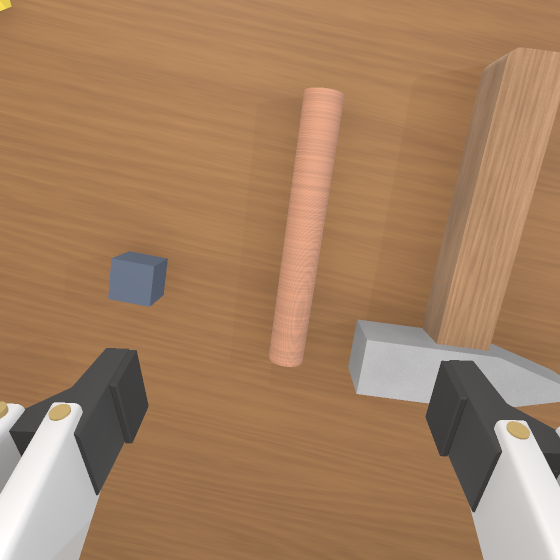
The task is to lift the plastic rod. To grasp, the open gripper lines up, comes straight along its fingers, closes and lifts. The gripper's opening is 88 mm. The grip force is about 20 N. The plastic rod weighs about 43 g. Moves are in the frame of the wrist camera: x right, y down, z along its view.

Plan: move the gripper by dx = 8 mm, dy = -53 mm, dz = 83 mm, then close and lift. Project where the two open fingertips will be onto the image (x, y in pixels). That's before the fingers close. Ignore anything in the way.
(214, 236) and (383, 241)

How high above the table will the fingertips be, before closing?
20 mm

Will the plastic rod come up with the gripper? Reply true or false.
false

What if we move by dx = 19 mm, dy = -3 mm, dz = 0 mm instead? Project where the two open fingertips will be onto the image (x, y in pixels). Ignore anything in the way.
(204, 369) and (494, 380)

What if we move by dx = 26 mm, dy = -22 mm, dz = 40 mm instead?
(241, 300) and (456, 307)
